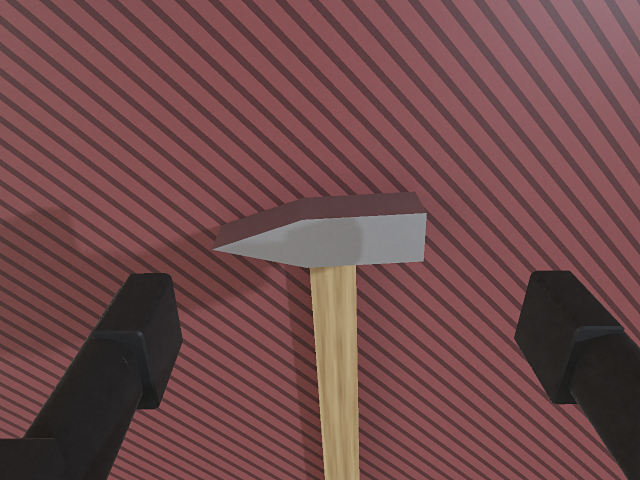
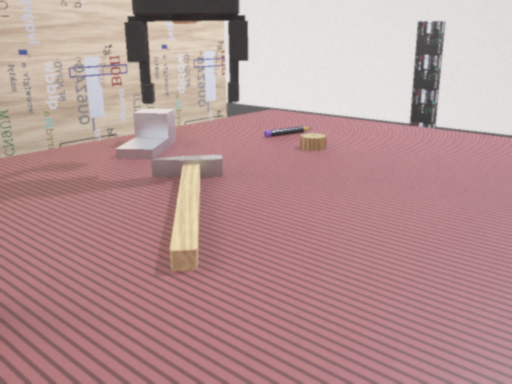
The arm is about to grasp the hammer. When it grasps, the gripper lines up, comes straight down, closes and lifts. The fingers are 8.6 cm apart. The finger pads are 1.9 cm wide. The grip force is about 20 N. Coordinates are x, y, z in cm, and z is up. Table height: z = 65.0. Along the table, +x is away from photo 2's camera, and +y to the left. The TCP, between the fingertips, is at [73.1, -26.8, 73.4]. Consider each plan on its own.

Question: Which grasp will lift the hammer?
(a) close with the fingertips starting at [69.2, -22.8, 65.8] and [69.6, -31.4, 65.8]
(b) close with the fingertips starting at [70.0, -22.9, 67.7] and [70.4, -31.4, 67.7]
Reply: (a)

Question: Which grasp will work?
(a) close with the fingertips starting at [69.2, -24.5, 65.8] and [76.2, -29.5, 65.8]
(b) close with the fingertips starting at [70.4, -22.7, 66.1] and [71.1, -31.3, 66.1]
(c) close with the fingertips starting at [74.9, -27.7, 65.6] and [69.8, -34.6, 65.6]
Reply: (a)

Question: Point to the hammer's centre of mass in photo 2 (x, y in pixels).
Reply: [193, 171]
